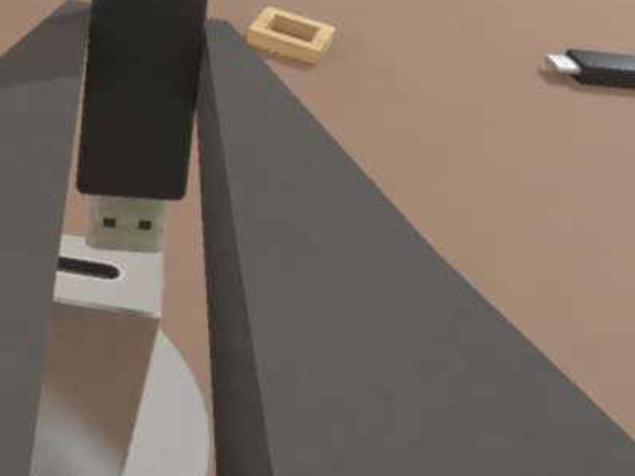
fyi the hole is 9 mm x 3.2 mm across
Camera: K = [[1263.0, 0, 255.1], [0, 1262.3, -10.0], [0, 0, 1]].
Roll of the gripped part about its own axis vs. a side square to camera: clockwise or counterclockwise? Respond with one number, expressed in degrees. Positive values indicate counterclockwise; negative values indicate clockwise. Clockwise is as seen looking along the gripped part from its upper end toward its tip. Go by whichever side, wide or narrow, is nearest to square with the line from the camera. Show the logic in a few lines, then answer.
Across its tip, its midline runs from (85, 244) to (163, 249)
Square to the camera, that would run from (85, 243) to (163, 250)
So it's rolled about 2° counterclockwise
Answer: +2

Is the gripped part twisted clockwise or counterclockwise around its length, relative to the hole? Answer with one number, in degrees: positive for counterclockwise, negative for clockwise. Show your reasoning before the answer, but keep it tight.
Across its tip, its midline runs from (85, 244) to (163, 249)
Matched to the hole, that would run from (85, 243) to (163, 250)
So it's rolled about 2° counterclockwise
Answer: +2

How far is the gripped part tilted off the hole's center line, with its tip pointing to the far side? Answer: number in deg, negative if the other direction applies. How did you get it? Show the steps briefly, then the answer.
Tip at (124, 247)
20 mm back along its center line: (142, 68)
If it were straight, that would be at (161, 77)
The difference has a component of 6.6 px to the far side
At about 4.16 px/mm, that's 6.6 / 4.16 = 1.6 mm
Its upper end leans asin(1.6 / 20) = 5° that way, so its tip points to the near side
Answer: -5

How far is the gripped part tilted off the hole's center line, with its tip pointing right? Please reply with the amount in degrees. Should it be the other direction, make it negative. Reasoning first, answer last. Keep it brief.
Tip at (124, 247)
20 mm back along its center line: (142, 68)
If it were straight, that would be at (161, 77)
The difference has a component of 20.4 px left
At about 10.01 px/mm, that's 20.4 / 10.01 = 2.0 mm
Its upper end leans asin(2.0 / 20) = 6° that way, so its tip points right
Answer: +6

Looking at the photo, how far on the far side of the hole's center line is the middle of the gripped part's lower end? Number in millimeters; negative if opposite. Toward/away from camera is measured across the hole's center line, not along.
-12.8
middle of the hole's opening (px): (82, 267)
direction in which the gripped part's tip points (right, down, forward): [-0.12, 0.96, 0.27]

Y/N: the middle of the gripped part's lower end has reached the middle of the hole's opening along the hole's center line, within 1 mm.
no
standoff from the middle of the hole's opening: 12.0 mm
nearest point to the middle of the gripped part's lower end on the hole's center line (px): (100, 179)
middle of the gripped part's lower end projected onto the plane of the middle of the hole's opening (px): (104, 340)
